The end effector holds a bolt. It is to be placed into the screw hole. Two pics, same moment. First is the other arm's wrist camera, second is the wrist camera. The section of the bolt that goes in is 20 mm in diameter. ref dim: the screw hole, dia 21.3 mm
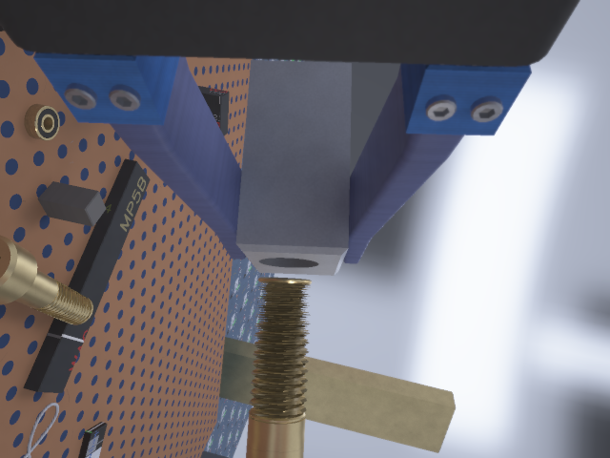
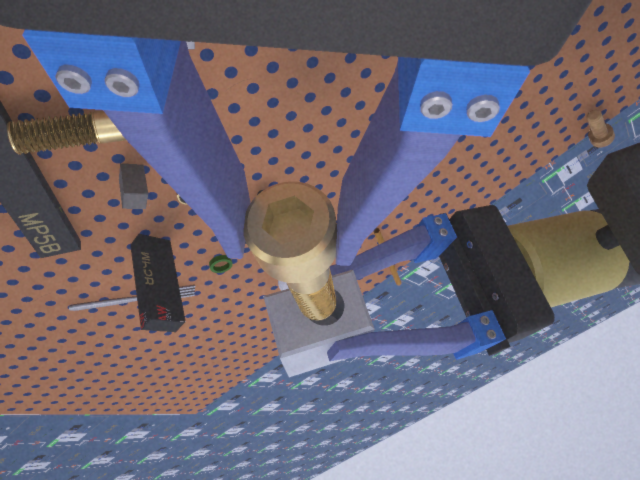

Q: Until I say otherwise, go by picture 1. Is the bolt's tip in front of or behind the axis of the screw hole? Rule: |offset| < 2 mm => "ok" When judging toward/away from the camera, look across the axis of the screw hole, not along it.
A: behind
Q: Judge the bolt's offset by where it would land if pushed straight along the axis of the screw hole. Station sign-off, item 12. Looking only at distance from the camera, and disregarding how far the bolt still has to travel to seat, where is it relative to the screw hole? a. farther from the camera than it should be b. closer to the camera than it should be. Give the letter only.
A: a
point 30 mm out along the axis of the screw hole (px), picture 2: [324, 287]
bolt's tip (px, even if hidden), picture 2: [317, 302]
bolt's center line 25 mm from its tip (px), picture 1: [280, 350]
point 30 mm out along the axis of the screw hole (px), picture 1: [284, 351]
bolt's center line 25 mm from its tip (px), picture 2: [312, 287]
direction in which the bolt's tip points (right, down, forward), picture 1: [0.05, -0.99, 0.15]
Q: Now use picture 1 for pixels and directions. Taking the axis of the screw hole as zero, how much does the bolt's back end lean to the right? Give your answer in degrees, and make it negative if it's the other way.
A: 0
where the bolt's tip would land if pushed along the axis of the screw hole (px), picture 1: [285, 264]
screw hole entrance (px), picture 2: [324, 305]
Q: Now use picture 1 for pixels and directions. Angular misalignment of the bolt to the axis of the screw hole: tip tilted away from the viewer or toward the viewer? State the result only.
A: toward
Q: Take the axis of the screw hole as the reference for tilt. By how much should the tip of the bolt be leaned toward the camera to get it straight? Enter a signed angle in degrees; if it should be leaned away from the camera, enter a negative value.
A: -5°
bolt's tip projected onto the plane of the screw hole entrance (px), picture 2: [317, 305]
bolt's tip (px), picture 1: [285, 278]
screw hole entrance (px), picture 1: [288, 263]
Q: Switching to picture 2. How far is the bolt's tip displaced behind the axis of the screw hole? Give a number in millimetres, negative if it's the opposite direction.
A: 0.4
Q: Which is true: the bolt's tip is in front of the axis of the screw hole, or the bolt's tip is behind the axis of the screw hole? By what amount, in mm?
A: 0.4 mm behind
